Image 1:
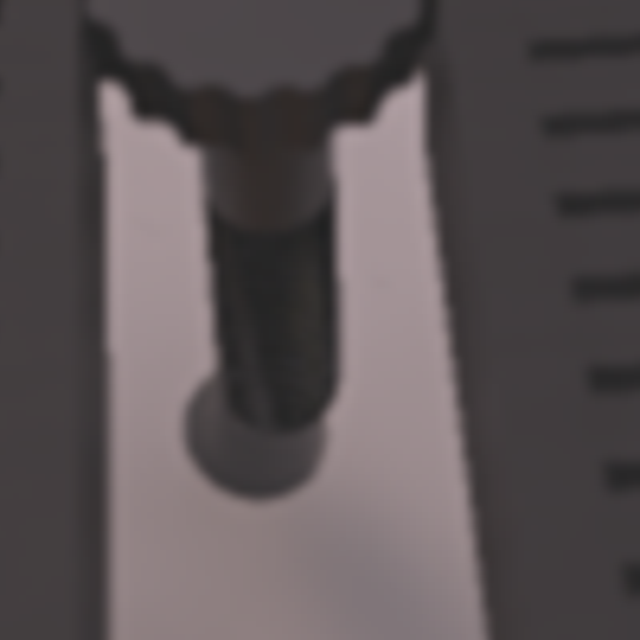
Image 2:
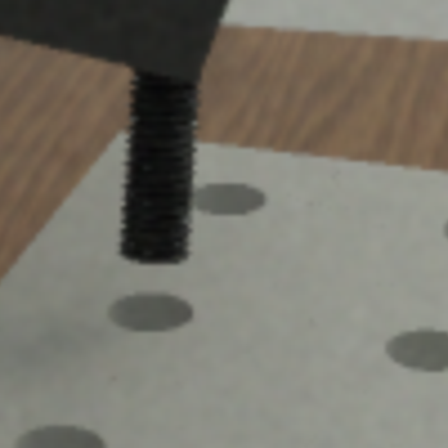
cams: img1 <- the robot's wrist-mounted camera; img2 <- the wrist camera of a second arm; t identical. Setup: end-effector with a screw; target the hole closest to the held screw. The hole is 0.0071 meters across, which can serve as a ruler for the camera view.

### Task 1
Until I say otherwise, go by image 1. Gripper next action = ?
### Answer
Tilt the screw's tail end 11° right, pivoting on its tip. Then push it straight in.
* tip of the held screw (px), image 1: x=279, y=380
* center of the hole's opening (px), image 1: x=255, y=430
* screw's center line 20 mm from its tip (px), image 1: x=267, y=156
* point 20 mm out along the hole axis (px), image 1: x=323, y=241
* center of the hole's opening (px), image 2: x=150, y=312
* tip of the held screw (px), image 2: x=153, y=256
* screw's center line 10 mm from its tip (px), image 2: x=161, y=134
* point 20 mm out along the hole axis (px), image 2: x=152, y=83
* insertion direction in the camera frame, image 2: [-0.02, 0.97, 0.25]
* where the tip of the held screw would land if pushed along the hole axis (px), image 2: x=153, y=314
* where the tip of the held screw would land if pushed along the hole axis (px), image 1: x=263, y=426
